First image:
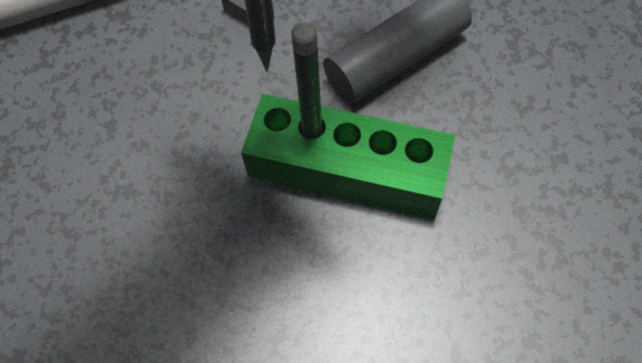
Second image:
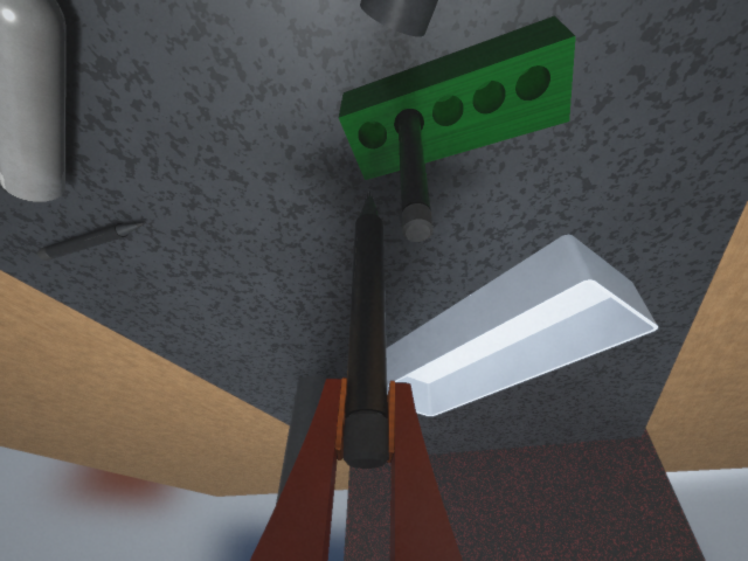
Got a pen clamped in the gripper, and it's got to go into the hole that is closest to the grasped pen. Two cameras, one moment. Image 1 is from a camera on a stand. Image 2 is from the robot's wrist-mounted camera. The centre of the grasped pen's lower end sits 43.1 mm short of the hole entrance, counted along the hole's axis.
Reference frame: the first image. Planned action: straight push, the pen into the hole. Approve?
Yes. It's lined up and straight, so slide it straight in.
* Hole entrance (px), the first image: [277, 119]
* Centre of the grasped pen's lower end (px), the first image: [267, 70]
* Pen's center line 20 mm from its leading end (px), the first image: [263, 42]
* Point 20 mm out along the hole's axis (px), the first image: [273, 97]
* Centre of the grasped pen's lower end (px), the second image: [369, 191]
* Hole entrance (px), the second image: [372, 135]
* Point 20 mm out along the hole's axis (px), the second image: [371, 158]
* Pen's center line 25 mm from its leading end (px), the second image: [369, 233]
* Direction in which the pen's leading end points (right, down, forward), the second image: [0.00, -0.75, 0.66]
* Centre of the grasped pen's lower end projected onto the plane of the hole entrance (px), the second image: [372, 137]
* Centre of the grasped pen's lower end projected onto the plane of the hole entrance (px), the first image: [276, 120]

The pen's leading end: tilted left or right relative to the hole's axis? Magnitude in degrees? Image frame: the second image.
Left, 1 degree

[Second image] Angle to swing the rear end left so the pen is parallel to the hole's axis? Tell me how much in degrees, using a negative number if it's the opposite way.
1
